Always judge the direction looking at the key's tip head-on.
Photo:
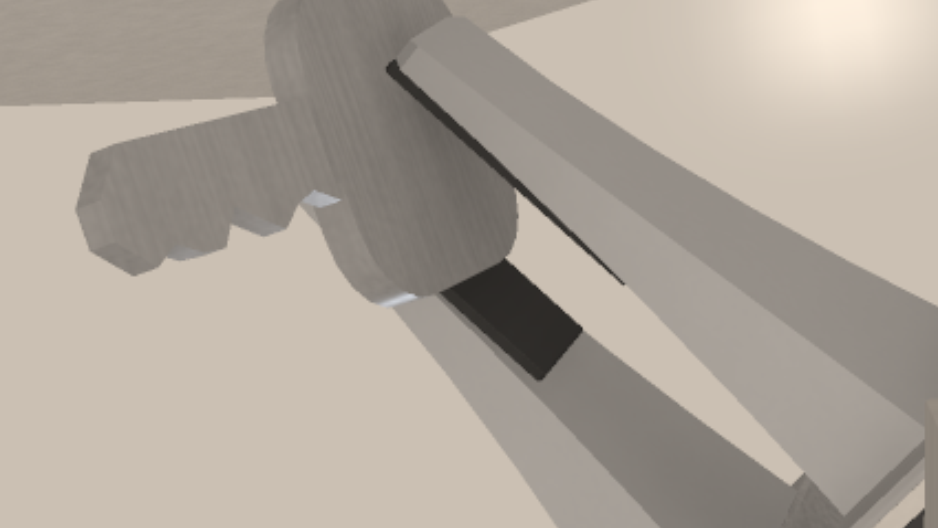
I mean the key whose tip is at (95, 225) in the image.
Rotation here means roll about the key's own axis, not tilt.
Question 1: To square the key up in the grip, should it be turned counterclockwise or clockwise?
Counterclockwise
